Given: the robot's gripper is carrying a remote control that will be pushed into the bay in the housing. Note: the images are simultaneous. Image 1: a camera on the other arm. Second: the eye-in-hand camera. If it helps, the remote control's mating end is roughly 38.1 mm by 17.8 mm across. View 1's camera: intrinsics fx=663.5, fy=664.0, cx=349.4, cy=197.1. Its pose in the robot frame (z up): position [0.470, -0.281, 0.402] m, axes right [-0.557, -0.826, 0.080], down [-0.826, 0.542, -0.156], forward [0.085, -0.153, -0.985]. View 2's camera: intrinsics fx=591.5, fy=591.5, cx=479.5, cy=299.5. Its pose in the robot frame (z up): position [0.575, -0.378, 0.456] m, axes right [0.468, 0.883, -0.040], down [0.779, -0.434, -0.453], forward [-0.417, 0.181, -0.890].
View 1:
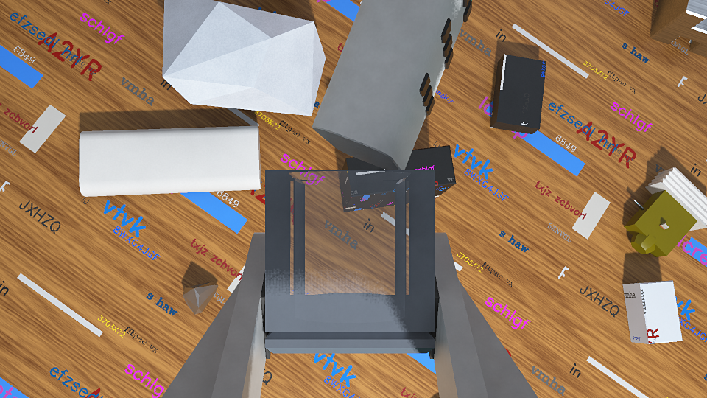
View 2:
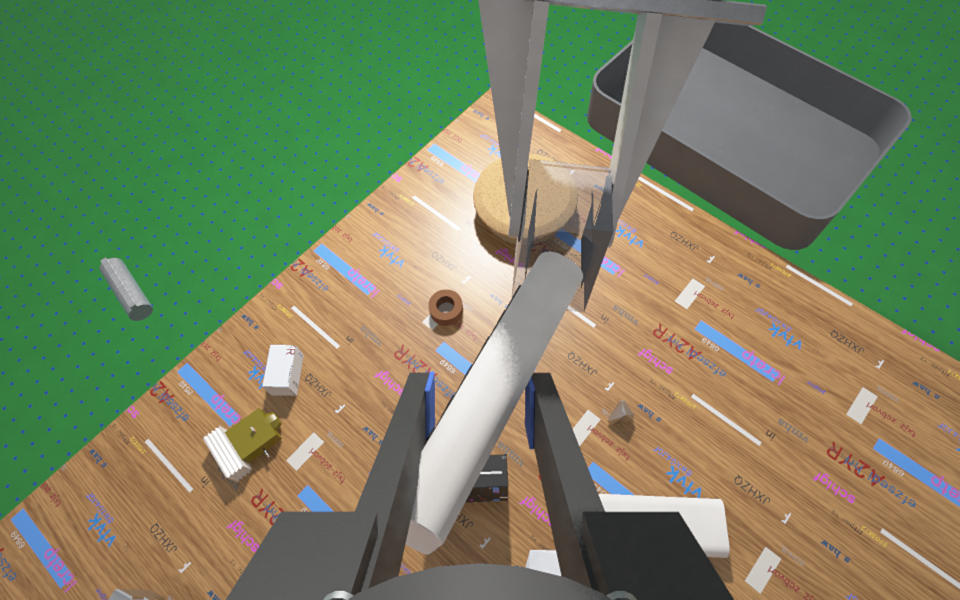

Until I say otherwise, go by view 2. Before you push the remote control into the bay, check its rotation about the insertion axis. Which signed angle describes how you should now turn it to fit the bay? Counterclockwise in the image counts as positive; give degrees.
+11°

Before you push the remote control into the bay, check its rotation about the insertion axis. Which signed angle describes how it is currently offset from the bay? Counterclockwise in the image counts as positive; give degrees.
-11°
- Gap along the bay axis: 5 mm

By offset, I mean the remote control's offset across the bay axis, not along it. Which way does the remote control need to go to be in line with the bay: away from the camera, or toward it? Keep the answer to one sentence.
It needs to go toward the camera.

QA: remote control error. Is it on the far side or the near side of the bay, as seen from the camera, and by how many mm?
Far side, 1 mm
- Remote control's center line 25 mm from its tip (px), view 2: (522, 333)
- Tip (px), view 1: (360, 153)
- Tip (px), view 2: (549, 284)

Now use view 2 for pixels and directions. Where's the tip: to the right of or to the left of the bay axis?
Left

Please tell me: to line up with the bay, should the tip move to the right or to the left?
Right
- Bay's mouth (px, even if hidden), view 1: (349, 176)
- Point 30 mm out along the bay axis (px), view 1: (349, 40)
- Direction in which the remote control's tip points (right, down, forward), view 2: [0.46, -0.72, 0.52]

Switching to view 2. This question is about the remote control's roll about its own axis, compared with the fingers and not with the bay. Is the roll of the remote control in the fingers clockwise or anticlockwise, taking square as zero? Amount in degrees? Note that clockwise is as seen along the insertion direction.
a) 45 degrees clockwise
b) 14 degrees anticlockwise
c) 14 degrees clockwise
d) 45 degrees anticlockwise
c

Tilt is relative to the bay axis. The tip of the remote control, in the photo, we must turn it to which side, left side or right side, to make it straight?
left

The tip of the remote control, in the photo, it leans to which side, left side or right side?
right
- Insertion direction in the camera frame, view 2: [0.10, -0.82, 0.57]

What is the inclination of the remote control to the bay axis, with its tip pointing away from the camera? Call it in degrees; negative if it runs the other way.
3

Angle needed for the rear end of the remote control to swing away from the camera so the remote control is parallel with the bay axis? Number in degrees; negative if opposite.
3

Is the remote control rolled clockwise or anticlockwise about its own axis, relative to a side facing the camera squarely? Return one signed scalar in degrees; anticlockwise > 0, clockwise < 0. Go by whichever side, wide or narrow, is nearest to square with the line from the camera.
-2
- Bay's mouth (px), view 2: (557, 271)
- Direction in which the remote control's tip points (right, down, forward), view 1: [-0.37, 0.93, -0.02]
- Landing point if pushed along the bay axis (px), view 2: (550, 273)
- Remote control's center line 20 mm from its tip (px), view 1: (393, 69)
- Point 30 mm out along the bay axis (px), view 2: (555, 338)
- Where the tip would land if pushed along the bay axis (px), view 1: (360, 176)
